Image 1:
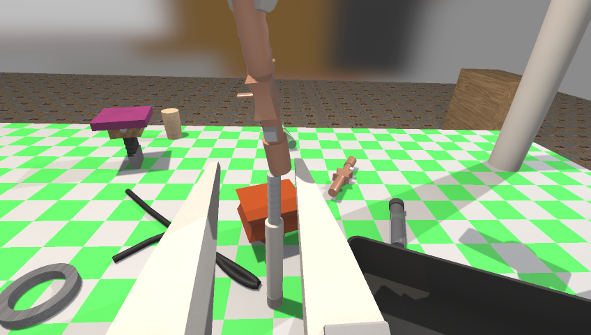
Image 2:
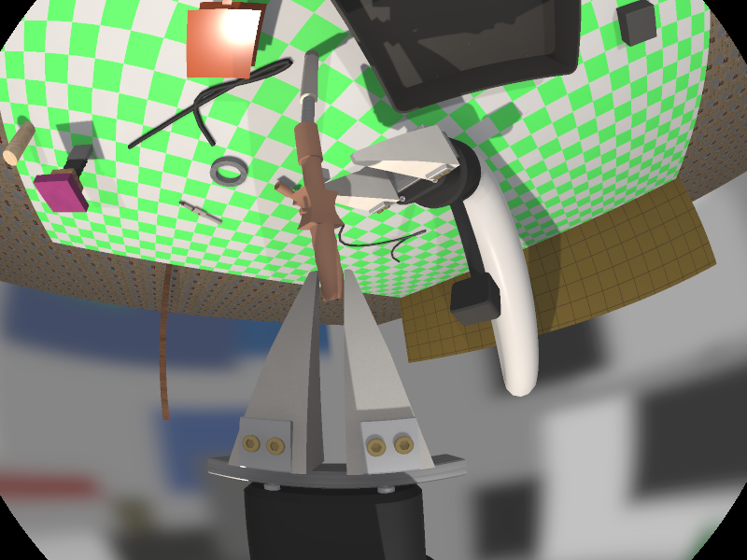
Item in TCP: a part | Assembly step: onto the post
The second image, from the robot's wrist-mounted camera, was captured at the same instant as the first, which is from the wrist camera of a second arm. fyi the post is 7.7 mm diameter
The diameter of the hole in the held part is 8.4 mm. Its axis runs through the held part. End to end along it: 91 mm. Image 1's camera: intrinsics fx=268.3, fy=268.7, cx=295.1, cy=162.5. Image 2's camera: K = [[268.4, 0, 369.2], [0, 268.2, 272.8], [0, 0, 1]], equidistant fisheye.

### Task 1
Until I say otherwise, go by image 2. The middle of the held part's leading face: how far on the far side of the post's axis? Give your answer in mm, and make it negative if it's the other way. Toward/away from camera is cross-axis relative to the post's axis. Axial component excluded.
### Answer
-4.7
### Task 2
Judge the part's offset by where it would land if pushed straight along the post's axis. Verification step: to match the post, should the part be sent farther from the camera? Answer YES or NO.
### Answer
YES
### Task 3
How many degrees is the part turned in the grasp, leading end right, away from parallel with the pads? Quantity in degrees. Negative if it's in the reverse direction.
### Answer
-9
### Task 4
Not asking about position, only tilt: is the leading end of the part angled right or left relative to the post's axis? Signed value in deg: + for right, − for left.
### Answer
-8
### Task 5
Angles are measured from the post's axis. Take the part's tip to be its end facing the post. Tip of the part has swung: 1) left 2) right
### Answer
1
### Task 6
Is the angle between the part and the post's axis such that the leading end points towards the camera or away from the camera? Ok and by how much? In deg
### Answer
Towards, 15°
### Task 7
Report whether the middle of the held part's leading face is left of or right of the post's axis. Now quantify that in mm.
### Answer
Left, 0.9 mm
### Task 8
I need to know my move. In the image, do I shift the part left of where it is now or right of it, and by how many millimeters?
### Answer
Right of it, 0.9 mm
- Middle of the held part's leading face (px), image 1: x=280, y=167
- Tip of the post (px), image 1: x=274, y=173
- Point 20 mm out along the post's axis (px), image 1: x=273, y=140
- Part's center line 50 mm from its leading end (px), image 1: x=264, y=85
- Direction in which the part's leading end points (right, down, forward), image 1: [0.10, 0.72, 0.69]
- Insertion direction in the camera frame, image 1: [-0.03, 0.88, 0.48]
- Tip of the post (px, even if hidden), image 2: x=307, y=132
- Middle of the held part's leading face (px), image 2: x=305, y=127
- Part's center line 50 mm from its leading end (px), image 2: x=319, y=213
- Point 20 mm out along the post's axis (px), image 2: x=306, y=156
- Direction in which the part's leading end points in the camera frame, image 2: [-0.21, -0.98, 0.06]
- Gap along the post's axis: 1.9 mm
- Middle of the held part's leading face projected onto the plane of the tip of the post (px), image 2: x=305, y=125
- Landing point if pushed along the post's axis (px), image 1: x=280, y=170
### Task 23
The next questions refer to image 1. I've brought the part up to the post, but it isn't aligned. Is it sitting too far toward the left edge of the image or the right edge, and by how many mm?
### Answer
The right edge, 3.6 mm
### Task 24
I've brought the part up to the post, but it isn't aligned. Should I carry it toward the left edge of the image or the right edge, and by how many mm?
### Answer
The left edge, 3.6 mm
